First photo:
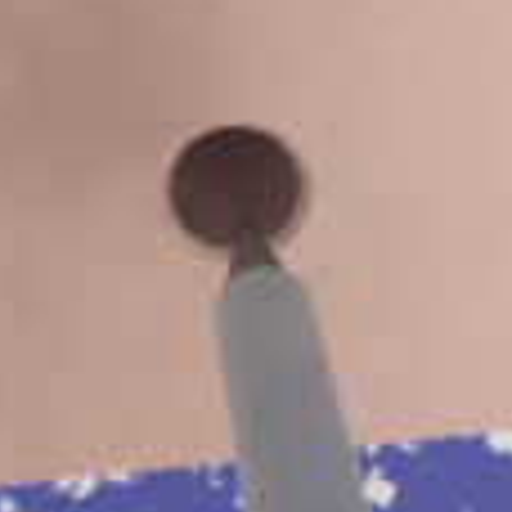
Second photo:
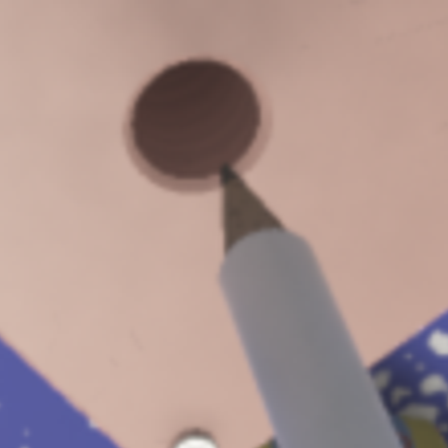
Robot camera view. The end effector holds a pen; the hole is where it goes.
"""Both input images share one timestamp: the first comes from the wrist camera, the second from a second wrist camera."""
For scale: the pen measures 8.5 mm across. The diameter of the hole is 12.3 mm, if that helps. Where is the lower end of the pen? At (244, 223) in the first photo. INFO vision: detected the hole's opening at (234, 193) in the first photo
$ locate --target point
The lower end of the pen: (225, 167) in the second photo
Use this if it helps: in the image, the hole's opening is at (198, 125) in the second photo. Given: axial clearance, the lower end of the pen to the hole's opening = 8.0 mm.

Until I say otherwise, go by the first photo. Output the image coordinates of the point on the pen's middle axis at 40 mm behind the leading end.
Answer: (298, 470)
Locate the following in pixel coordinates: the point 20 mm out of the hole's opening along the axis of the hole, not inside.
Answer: (244, 292)
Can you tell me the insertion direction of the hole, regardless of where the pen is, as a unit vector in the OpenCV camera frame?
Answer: [-0.01, -0.54, 0.84]
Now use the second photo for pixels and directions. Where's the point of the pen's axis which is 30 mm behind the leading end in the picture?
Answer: (307, 369)
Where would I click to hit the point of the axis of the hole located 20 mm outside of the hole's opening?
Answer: (245, 235)
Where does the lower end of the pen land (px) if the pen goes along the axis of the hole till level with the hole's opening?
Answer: (207, 126)
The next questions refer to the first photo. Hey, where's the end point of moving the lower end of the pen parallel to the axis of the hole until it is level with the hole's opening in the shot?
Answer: (240, 186)
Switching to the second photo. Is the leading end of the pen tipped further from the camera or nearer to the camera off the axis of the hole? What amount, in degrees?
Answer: nearer, 3 degrees
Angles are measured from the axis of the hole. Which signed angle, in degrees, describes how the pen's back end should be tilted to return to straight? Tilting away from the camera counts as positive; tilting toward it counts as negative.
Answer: -3°
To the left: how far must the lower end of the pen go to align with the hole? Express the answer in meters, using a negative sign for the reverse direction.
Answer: 0.0007
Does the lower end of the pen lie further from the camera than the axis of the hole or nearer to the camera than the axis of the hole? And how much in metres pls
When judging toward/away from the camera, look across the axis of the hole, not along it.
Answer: further, 0.0004 m
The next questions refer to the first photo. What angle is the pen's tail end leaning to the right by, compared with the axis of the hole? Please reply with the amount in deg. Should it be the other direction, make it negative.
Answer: 3
